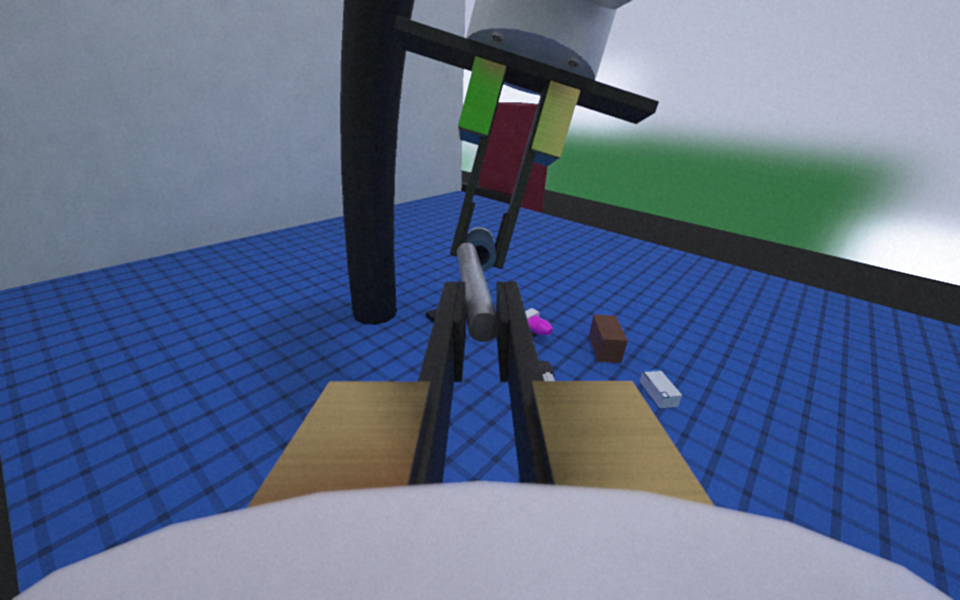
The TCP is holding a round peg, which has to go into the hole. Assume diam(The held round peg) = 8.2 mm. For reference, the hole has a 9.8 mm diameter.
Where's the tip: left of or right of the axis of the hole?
Left
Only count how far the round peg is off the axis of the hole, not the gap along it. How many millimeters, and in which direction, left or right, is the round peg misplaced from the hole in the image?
5.4 mm, left
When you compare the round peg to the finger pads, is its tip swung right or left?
Left
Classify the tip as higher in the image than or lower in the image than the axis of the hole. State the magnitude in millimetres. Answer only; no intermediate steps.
Higher, 5.1 mm
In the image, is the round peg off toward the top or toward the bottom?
Top
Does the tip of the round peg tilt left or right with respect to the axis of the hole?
Left
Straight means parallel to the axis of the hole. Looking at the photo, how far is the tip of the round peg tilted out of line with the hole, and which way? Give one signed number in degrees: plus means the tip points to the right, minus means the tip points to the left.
-5°
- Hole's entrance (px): (479, 256)
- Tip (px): (466, 252)
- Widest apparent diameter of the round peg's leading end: 19 px
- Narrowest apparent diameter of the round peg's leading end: 18 px
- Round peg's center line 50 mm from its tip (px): (475, 292)
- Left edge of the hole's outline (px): (468, 256)
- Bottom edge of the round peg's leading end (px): (466, 261)
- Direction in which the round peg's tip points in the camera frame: [-0.10, -0.36, 0.93]
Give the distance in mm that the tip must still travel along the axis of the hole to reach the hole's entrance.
Hard to tell from nearly end-on: about 0 to 20 mm. A side view would help.
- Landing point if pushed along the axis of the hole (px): (467, 245)
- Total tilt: 5 degrees
